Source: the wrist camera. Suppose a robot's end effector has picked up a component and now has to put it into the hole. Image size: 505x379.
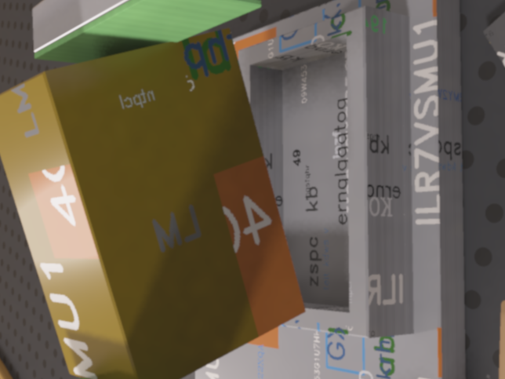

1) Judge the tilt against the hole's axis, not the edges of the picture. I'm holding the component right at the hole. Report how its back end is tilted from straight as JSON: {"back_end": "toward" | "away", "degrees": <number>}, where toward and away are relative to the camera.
{"back_end": "toward", "degrees": 2}
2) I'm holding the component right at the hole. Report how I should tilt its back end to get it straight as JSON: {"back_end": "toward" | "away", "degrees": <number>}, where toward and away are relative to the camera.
{"back_end": "away", "degrees": 2}
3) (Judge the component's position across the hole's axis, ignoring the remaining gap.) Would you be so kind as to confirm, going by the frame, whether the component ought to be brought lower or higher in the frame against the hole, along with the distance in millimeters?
Higher, 1.2 mm
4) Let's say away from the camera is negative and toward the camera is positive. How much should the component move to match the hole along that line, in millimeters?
-7.6 mm
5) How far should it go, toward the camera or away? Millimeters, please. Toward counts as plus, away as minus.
-7.6 mm
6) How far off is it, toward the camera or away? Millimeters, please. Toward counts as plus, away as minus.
+7.6 mm
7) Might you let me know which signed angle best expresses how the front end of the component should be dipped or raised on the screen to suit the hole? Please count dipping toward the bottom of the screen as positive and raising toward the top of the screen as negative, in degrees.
+19°
